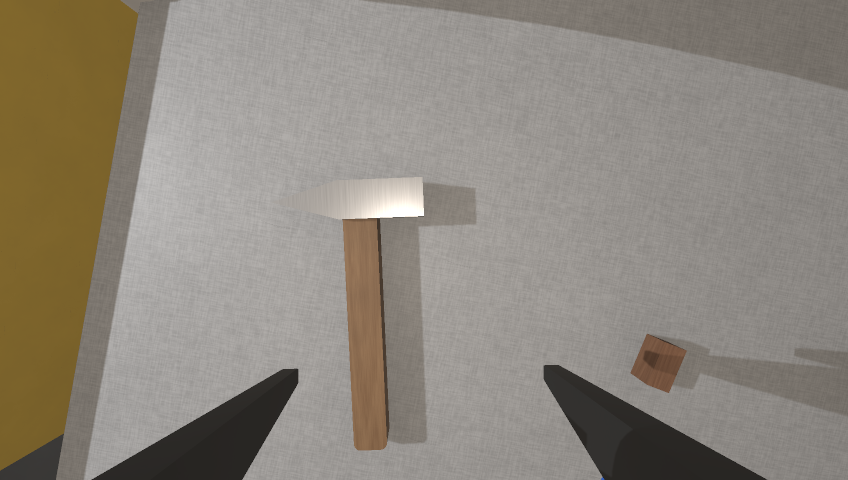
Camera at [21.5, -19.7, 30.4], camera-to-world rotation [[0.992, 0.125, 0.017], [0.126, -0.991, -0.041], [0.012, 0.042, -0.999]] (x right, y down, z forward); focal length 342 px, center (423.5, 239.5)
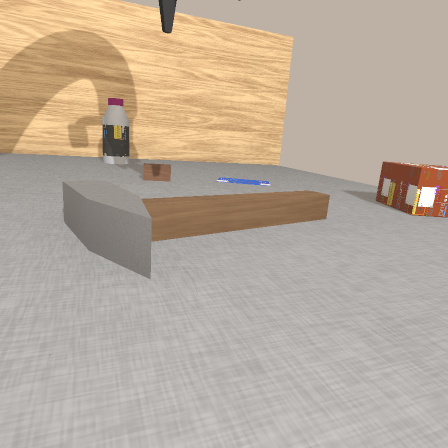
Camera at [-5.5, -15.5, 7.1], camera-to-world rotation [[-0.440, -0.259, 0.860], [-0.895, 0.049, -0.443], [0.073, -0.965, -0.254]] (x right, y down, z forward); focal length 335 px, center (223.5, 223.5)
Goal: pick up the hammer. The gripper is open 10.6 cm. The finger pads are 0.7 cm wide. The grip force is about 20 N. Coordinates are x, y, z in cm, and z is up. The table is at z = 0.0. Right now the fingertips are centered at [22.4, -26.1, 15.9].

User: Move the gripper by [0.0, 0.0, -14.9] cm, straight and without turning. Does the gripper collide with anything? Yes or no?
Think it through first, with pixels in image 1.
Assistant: Path of the gripper's tip: [421, 373] to [420, 299]
Height above the table: 15.9 cm to 1.0 cm
After 13.7 cm, a finger hits the hammer at [356, 306].
Answer: Yes
